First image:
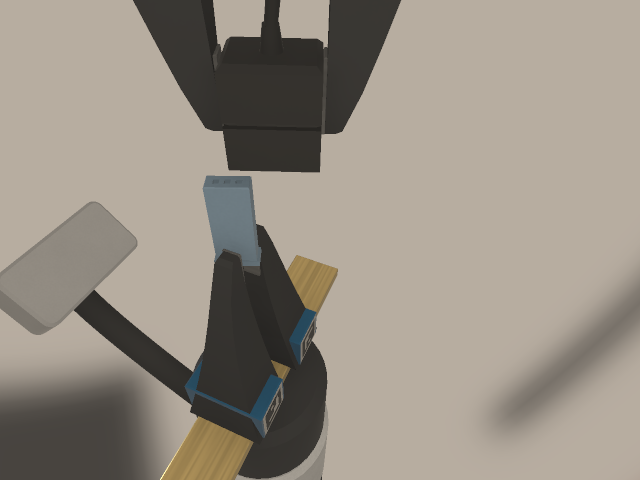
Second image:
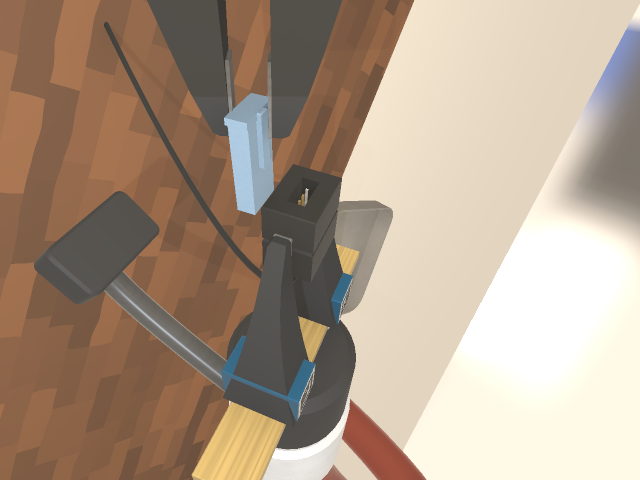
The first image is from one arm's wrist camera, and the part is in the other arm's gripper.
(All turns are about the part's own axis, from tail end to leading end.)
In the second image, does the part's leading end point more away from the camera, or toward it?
Away
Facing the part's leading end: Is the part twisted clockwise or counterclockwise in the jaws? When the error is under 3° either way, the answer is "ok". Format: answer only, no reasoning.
Counterclockwise
